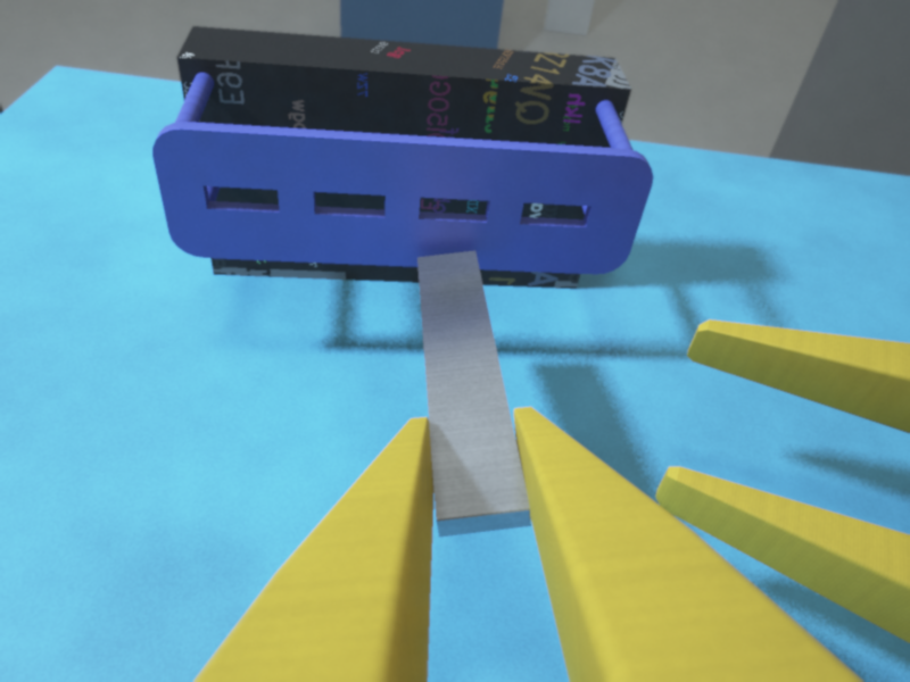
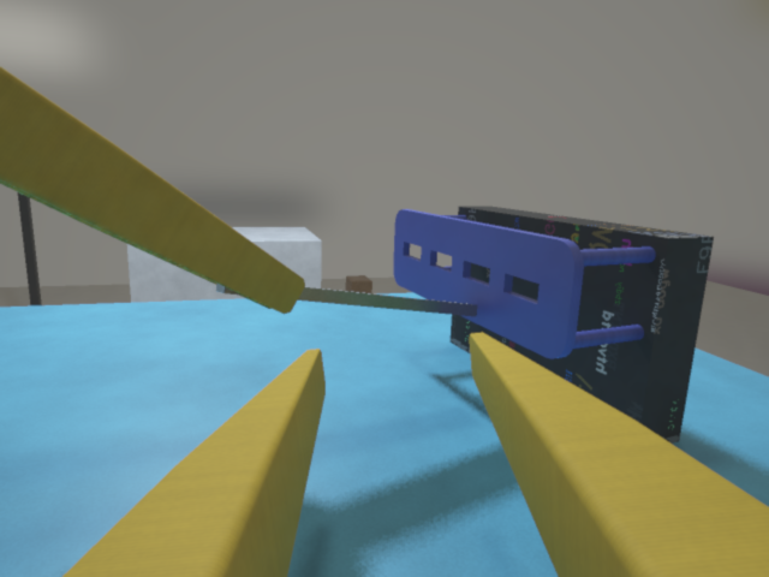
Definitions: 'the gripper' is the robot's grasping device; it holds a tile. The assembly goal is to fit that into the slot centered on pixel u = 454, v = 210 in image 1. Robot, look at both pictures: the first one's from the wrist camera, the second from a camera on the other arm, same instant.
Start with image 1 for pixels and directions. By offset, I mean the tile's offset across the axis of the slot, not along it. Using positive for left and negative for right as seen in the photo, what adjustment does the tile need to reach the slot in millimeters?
-3 mm
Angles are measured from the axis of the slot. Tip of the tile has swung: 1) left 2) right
1
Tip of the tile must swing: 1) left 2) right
2
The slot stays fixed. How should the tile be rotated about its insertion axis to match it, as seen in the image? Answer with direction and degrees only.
clockwise 10 degrees
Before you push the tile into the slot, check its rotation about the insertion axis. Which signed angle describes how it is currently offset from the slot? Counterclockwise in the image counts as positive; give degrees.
+10°
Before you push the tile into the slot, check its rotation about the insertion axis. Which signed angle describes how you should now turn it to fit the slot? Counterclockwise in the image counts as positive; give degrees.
-10°
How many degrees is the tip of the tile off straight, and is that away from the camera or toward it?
9°, away from the camera
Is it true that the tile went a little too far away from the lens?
Yes
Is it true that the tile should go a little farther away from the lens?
No
